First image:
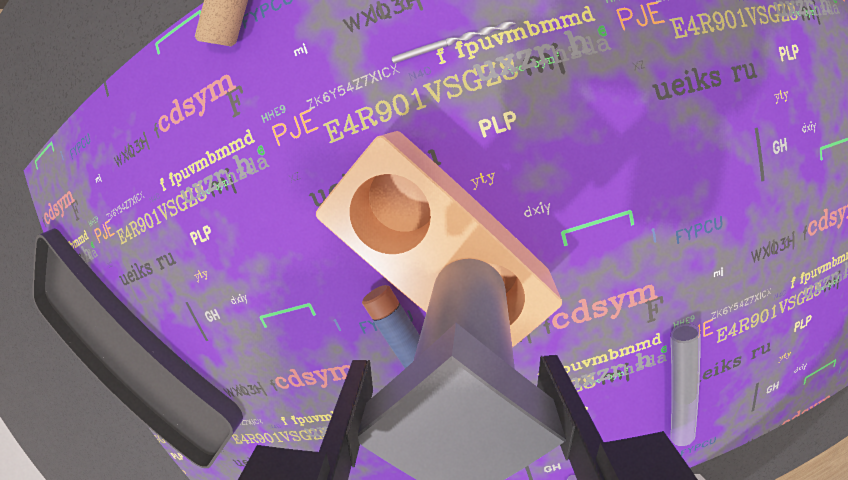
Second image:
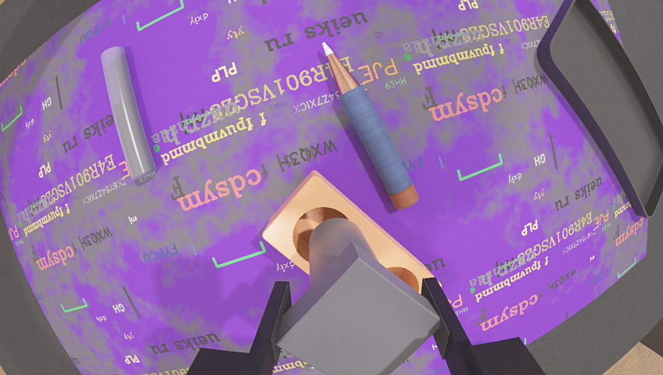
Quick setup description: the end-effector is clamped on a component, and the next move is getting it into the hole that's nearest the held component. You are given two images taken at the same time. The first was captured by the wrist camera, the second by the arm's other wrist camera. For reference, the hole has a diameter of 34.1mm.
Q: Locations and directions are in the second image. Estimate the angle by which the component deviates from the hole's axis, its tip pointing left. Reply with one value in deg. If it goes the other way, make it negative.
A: 0.5
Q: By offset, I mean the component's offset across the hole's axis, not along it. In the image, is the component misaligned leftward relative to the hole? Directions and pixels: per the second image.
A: No
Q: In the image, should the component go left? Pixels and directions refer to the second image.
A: Yes
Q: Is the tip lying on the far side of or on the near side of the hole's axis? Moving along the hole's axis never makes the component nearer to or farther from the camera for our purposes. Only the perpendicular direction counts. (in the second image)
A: Far side
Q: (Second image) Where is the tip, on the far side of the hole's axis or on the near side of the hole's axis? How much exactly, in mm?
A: Far side, 5 mm
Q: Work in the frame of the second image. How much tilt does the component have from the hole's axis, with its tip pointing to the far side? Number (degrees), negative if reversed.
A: -0.6
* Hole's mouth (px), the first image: (485, 300)
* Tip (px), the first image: (469, 292)
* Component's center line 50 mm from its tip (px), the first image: (464, 360)
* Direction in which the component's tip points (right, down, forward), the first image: [0.11, -0.30, 0.95]
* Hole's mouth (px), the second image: (323, 237)
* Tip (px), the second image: (336, 244)
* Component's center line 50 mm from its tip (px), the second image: (348, 284)
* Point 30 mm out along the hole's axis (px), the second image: (326, 256)
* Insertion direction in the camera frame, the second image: [-0.09, -0.14, 0.99]
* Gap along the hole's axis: 1 mm
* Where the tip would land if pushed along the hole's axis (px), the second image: (336, 243)
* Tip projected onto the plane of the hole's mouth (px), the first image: (469, 291)
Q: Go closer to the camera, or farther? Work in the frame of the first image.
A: Farther.
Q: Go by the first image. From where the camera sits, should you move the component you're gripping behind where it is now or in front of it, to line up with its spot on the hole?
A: Behind
